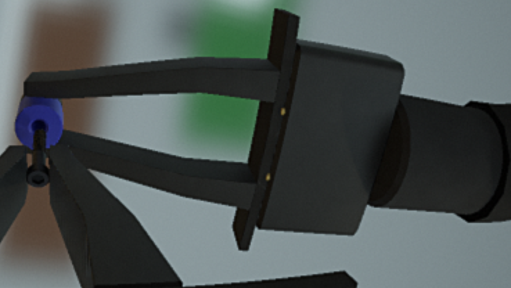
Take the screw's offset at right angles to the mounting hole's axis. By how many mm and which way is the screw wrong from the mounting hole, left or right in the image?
1 mm right
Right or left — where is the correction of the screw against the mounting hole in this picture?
Left
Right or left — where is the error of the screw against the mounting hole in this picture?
Right
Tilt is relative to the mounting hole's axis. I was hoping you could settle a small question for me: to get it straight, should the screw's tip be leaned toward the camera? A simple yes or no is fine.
No
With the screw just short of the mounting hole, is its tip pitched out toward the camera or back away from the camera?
Out toward the camera
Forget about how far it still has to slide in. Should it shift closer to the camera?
Yes
